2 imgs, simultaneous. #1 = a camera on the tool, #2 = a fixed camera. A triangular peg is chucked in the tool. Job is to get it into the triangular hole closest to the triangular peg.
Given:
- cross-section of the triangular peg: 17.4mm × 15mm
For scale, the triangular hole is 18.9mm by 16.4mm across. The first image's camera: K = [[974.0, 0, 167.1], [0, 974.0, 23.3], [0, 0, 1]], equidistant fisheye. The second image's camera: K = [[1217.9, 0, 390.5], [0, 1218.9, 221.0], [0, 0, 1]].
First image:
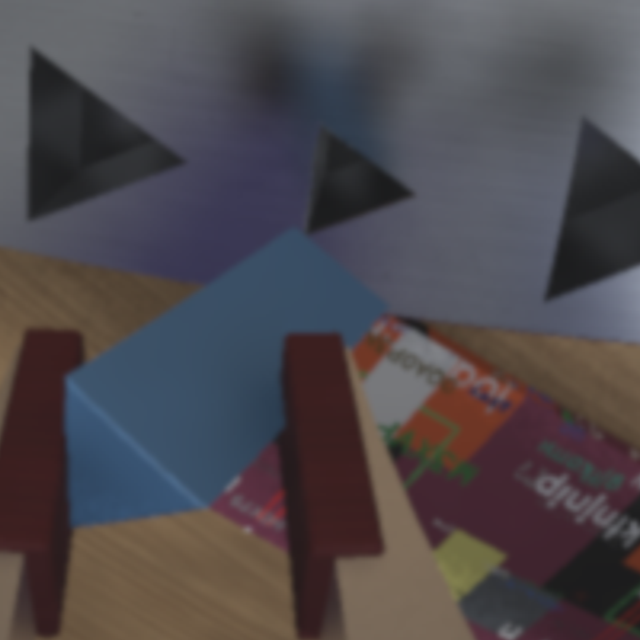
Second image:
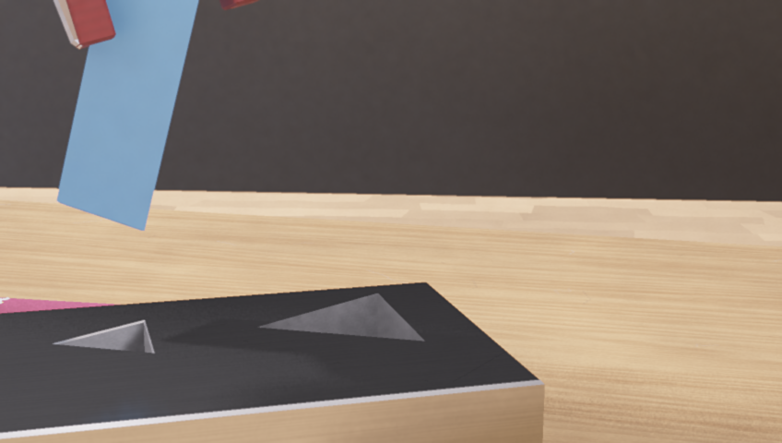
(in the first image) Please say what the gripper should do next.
Tilt the triangular peg's back end 15 deg right and 5 deg farther from the camera, pivoting on its tip. Twist it 2 deg clockwise, as seen from its back end. Shift the triangular peg 7.5 mm closer to the camera. Then push it straight in.

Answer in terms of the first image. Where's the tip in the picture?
(322, 290)

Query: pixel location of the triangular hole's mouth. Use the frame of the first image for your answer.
(346, 185)

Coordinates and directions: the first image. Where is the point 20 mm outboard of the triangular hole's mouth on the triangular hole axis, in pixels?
(333, 237)

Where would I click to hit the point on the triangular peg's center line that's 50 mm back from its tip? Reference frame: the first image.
(142, 446)

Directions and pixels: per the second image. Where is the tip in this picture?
(111, 212)

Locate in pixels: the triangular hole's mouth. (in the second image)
(117, 338)

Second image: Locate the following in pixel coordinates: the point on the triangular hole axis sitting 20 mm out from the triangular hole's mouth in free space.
(112, 231)

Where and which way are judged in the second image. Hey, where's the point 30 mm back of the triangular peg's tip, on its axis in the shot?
(147, 54)

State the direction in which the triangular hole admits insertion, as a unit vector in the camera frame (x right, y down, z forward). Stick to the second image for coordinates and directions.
[0.00, 0.98, 0.22]

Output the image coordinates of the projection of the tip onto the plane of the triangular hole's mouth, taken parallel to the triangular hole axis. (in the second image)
(117, 326)

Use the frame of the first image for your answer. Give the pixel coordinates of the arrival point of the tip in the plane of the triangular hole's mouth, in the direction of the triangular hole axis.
(337, 227)
